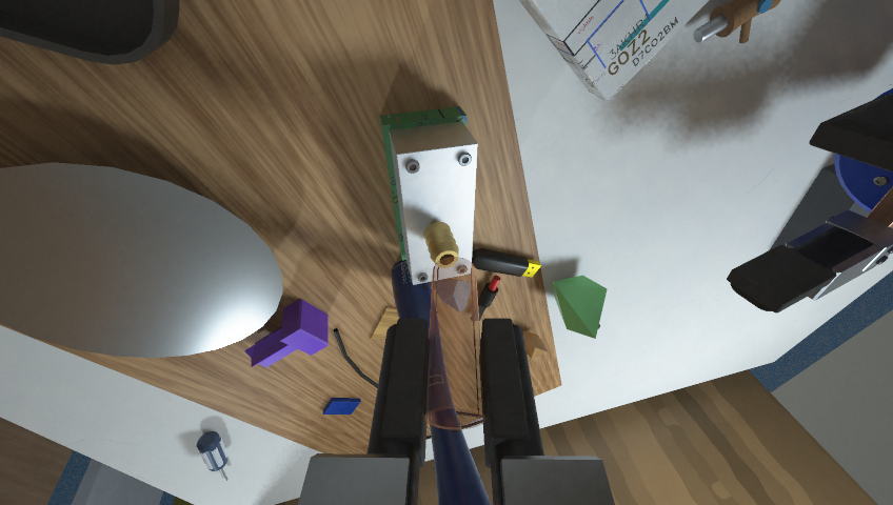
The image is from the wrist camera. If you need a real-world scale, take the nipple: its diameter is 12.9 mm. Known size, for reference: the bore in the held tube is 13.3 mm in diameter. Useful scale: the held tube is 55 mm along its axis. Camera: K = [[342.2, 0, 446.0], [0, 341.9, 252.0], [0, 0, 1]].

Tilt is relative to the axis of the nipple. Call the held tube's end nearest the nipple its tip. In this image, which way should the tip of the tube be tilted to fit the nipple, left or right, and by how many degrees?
Left, 15 degrees

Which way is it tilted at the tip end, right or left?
right
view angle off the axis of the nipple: 46°
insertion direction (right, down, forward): [-0.25, -0.66, 0.70]
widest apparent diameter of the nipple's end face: 24 px
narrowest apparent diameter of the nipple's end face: 16 px
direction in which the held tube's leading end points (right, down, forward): [0.01, -0.69, 0.72]
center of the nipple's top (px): [447, 259]

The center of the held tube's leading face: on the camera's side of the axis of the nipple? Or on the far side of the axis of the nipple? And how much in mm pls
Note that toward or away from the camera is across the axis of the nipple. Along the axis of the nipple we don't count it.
camera's side, 5.3 mm

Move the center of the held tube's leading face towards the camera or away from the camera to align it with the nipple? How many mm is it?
away, 5.3 mm
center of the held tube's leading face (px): [454, 271]
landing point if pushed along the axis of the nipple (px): [446, 250]
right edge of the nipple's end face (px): [458, 255]
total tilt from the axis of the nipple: 15°
